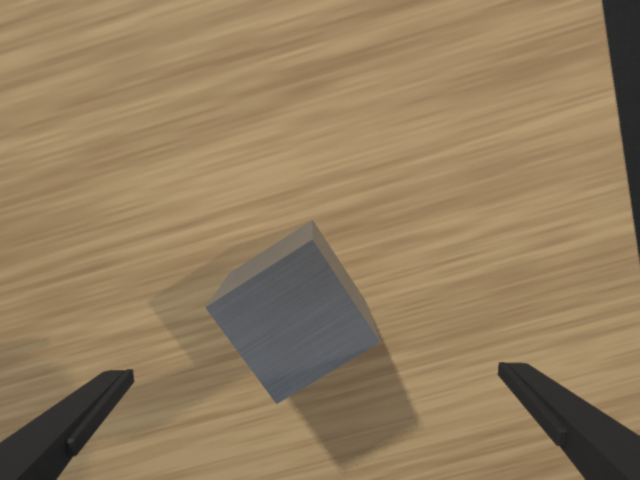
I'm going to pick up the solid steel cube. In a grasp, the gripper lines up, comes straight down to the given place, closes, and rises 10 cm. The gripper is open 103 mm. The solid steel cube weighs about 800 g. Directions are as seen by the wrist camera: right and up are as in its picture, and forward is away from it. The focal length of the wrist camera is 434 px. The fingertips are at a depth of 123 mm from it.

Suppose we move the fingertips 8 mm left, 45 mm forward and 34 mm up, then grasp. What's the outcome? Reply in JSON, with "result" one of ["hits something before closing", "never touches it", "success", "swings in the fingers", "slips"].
{"result": "slips"}
